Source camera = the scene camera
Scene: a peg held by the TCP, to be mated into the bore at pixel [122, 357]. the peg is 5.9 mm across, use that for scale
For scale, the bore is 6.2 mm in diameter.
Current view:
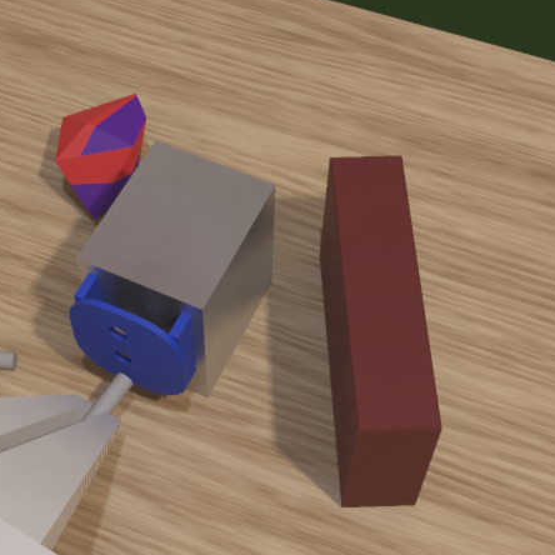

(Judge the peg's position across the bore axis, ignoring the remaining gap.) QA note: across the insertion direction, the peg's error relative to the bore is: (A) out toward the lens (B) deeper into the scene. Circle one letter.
B
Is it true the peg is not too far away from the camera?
No
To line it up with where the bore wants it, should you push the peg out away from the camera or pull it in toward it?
Pull in
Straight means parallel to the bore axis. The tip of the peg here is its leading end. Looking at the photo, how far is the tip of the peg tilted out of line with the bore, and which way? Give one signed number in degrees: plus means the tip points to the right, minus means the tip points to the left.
6°
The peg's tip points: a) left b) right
b
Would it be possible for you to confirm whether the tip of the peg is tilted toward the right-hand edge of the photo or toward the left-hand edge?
It is tilted toward the right-hand edge.
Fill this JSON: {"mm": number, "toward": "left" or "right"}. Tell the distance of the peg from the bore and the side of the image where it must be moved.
{"mm": 4.1, "toward": "left"}
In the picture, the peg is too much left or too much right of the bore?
Too much right
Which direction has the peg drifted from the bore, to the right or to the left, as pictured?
It has drifted to the right.
